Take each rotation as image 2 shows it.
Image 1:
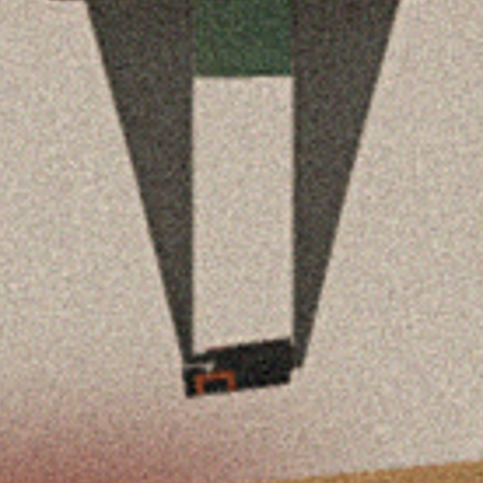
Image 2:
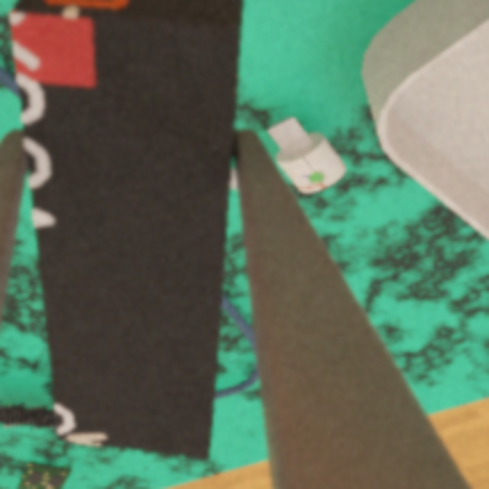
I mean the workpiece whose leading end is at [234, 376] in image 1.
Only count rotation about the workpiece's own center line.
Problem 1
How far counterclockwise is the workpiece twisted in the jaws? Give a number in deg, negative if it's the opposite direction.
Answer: -8

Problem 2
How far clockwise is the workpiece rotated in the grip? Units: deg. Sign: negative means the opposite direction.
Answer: 8
